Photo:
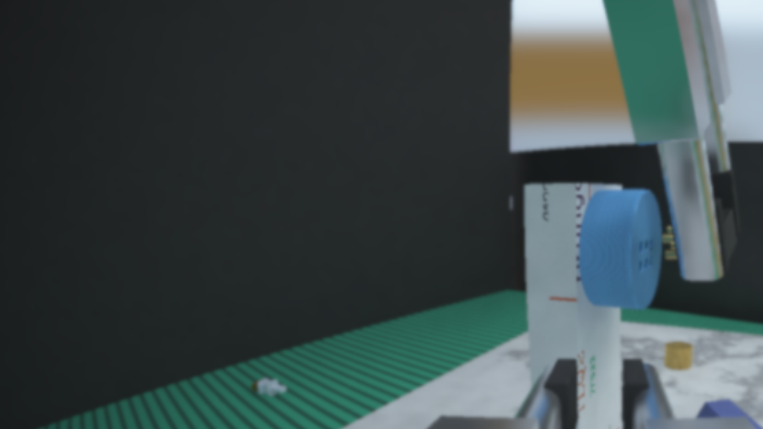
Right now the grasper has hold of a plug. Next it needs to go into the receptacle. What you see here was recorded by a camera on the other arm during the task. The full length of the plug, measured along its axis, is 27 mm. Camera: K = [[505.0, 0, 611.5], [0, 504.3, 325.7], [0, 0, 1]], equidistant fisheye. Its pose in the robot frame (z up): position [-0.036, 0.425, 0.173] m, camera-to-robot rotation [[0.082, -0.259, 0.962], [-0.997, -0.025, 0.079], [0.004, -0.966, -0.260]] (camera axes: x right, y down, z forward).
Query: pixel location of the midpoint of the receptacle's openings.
(646, 254)
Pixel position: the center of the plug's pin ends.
(670, 238)
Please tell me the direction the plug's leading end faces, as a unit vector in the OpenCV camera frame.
[-0.89, -0.06, 0.46]
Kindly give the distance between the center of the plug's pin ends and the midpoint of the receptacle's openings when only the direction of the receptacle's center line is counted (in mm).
6.9 mm
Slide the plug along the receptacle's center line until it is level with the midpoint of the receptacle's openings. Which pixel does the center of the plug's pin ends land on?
(655, 237)
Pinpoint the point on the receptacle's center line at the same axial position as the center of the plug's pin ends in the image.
(662, 255)
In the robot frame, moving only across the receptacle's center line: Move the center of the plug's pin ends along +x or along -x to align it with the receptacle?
-x
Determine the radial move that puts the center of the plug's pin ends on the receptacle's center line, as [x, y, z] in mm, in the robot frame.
[-15.3, 3.9, -6.2]
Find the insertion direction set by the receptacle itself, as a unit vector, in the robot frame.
[0.25, 0.97, 0.00]
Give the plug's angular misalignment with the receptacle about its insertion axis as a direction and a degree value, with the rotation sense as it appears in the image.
anticlockwise 24.0 deg
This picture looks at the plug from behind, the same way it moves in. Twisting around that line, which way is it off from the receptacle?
Counterclockwise.
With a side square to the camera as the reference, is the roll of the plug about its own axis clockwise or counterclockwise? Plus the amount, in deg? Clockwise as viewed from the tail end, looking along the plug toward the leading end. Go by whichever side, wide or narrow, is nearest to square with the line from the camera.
Counterclockwise, 28.2°
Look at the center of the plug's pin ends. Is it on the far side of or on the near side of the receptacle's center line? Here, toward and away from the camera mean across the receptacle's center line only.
Far side
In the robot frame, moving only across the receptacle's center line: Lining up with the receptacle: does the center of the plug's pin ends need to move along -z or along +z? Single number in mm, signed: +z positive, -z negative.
-6.2
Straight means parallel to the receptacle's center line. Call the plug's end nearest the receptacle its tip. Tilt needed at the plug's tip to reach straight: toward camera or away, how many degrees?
Toward, 8.7°
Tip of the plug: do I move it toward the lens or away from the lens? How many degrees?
Toward the lens, 8.7°
